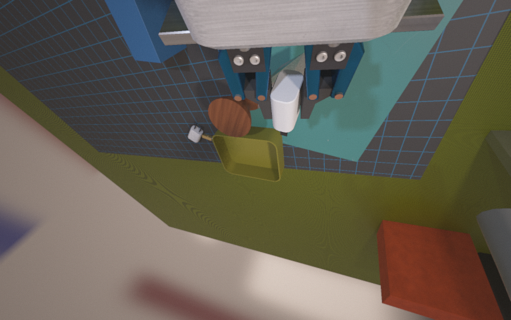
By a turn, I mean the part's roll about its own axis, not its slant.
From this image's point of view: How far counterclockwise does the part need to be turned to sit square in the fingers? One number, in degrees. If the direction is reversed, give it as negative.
17
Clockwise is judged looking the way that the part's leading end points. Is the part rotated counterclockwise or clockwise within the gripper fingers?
clockwise
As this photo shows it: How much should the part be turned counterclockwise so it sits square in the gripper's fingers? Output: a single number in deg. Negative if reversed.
17
